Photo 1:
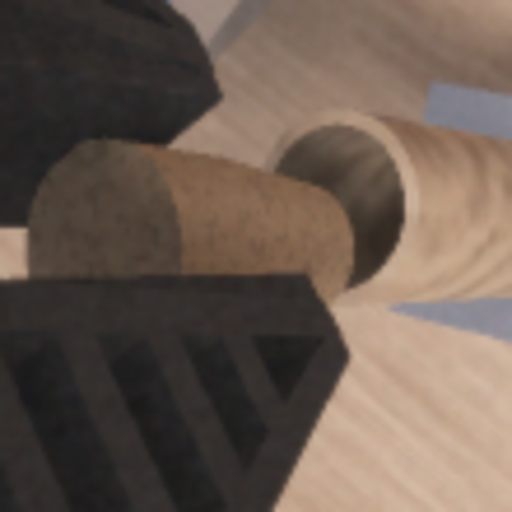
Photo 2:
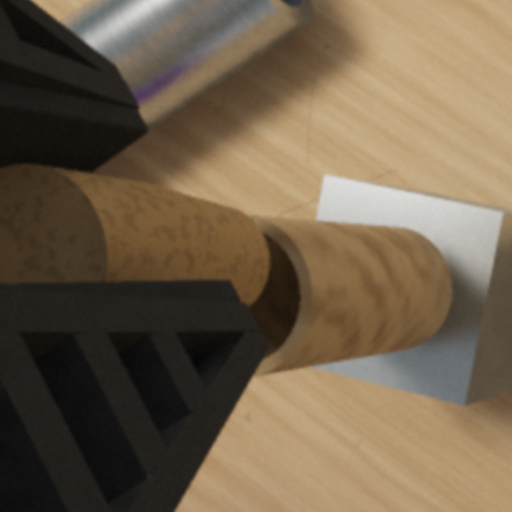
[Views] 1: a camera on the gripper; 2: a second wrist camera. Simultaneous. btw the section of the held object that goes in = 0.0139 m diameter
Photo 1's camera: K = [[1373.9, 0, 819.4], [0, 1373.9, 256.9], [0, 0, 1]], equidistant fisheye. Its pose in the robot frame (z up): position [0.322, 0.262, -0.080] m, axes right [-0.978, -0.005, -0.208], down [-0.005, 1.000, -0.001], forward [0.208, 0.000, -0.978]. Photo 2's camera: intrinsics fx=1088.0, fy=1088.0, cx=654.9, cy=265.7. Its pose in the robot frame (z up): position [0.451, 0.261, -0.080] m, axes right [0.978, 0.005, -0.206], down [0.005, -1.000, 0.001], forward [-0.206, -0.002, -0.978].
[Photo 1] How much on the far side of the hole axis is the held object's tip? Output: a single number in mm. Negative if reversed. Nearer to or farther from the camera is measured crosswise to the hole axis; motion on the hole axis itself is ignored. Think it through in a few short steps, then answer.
Photo 1: tip at [298, 249], hole at [333, 208]
Photo 2: tip at [219, 261], hole at [237, 296]
Let g be the gap along the axis, d the offset away from photo 1's camera, and s the offset downward in photo 1
s ≈ 3.6 mm
In photo 1 it looks 2.8 mm out along the axis: 0.54 g + 0.84 d - 0.02 s = 2.8
In photo 2 it looks 1.6 mm out along the axis: 0.54 g - 0.84 d - 0.07 s = 1.6
Solving: g = 4.4 mm, d = 0.6 mm
=> 0.6

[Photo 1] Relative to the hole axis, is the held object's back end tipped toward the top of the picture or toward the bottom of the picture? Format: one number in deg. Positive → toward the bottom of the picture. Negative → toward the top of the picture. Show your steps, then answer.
Tip at [298, 249]
20 mm back along its center line: [145, 248]
If it were straight, that would be at [144, 248]
The difference has a component of 0.2 px toward the bottom of the picture
At about 14.32 px/mm, that's 0.2 / 14.32 = 0.0 mm
Its back end leans asin(0.0 / 20) = 0° that way
=> 0
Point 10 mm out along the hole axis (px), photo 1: [267, 203]
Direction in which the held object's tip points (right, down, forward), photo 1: [0.21, 0.00, 0.98]
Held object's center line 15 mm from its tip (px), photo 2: [113, 260]
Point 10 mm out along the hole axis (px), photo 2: [175, 299]
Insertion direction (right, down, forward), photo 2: [0.21, 0.00, 0.98]
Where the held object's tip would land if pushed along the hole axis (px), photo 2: [244, 261]
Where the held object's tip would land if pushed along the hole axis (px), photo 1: [325, 250]
